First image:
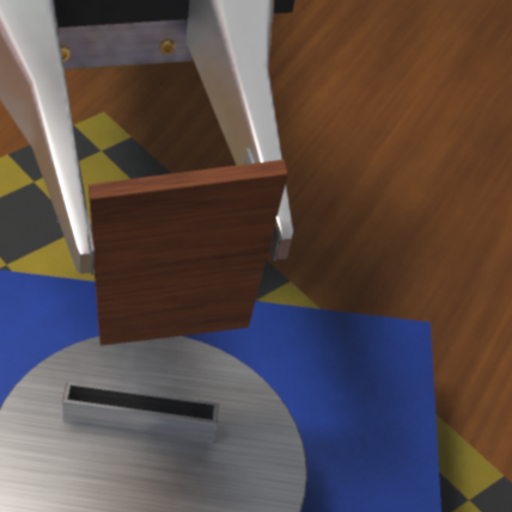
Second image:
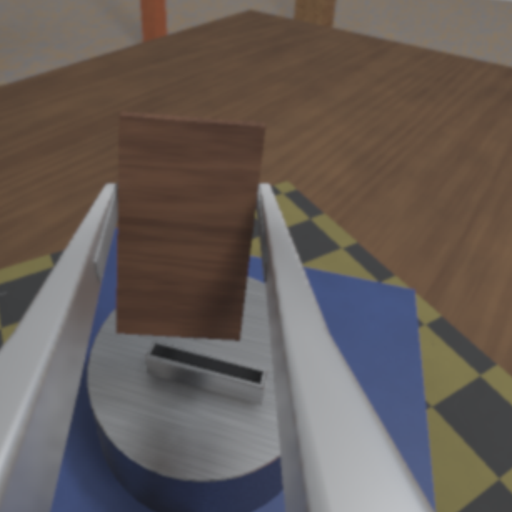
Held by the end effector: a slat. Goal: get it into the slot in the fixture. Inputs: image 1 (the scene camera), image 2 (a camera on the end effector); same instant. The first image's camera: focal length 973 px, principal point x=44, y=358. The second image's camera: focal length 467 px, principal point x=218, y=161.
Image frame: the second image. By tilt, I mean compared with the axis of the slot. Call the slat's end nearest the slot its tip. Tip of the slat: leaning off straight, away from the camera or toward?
Toward

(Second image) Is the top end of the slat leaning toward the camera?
No

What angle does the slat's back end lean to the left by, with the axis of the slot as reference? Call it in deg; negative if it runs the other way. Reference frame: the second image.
-5

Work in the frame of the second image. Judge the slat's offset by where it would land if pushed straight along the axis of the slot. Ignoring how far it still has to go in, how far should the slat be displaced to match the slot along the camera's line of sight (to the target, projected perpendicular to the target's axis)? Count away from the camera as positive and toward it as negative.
+5.4 mm

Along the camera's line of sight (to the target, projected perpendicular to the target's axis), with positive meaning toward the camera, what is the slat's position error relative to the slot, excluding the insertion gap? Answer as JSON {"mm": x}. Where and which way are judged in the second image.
{"mm": 5.4}

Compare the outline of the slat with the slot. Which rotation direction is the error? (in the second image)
Counterclockwise

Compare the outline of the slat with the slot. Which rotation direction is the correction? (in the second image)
Clockwise

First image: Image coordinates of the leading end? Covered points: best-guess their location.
x=173, y=331

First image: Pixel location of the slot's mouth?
x=140, y=402

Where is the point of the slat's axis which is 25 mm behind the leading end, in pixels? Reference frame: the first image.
x=177, y=289

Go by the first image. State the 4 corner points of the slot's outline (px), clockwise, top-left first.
x=70, y=385, x=214, y=404, x=212, y=420, x=67, y=399

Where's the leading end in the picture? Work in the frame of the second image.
x=178, y=334

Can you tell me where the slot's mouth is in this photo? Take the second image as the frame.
x=205, y=362

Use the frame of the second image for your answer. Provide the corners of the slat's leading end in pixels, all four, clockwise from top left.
x=117, y=326, x=239, y=333, x=240, y=341, x=115, y=334

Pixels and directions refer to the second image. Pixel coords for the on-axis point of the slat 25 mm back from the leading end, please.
x=183, y=269

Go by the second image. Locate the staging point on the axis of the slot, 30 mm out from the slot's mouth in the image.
x=205, y=308

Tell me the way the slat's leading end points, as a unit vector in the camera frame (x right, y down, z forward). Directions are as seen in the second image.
[-0.08, 0.94, 0.32]

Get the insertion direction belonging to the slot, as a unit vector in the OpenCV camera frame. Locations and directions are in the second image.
[-0.02, 0.85, 0.53]

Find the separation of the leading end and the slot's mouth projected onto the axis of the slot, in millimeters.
24.5

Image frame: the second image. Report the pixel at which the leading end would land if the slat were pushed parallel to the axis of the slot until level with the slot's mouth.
x=180, y=377

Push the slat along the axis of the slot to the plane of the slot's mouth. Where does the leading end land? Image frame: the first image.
x=167, y=383
